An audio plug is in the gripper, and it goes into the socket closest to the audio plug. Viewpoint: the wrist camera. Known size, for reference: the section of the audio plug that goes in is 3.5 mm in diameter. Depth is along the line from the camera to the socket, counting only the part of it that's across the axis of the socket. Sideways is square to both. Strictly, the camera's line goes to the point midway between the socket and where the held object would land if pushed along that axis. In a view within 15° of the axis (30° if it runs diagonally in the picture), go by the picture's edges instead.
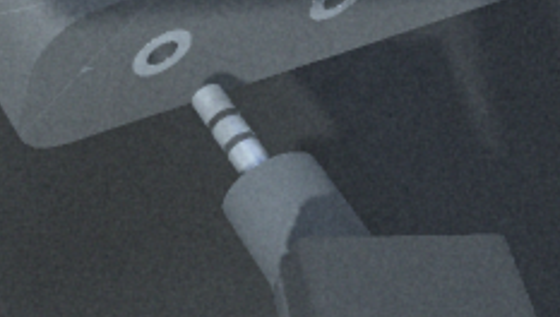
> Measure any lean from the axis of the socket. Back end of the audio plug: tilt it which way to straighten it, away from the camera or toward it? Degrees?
Away from the camera, 8°
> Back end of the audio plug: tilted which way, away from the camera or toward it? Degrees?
Toward the camera, 8°
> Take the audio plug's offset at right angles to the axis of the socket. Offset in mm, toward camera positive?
-5.4 mm
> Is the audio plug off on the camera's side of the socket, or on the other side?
the other side
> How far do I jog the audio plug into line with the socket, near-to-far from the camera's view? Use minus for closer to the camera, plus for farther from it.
-5.4 mm
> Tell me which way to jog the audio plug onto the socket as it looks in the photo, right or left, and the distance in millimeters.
Left, 1.2 millimeters
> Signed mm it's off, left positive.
-1.2 mm
